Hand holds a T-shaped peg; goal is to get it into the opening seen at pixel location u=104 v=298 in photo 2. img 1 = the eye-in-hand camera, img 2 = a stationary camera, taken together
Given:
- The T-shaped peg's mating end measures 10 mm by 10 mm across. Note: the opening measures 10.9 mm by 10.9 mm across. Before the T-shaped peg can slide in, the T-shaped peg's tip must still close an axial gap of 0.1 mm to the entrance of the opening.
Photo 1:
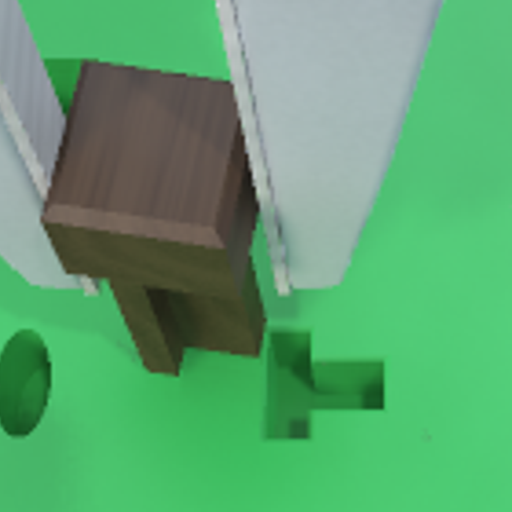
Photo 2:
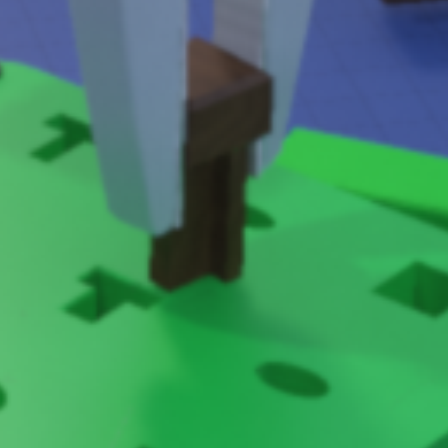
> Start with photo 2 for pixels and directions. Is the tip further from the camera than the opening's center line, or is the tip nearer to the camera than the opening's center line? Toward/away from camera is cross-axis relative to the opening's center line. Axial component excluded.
Further
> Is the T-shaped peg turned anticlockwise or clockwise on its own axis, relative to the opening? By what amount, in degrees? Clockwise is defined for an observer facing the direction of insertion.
Clockwise, 9.6 deg
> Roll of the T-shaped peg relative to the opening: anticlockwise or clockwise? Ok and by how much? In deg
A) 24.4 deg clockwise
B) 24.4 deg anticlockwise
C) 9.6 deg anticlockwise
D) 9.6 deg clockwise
D
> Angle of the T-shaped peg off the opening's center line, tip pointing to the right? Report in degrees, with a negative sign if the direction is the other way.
0.0
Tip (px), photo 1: [211, 333]
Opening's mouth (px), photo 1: [325, 382]
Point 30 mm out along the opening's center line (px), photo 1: [294, 204]
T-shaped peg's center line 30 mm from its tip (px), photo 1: [150, 144]
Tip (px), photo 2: [187, 276]
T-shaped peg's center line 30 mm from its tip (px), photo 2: [194, 67]
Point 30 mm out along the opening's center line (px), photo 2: [108, 87]
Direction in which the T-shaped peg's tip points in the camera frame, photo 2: [0.01, 0.83, 0.55]
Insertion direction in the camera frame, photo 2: [0.01, 0.83, 0.55]
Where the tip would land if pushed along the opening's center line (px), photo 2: [187, 277]
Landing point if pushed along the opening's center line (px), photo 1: [211, 334]
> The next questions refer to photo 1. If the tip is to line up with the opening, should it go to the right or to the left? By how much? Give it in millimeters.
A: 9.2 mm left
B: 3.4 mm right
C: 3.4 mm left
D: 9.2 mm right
D
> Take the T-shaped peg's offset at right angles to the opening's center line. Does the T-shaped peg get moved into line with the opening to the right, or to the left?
right
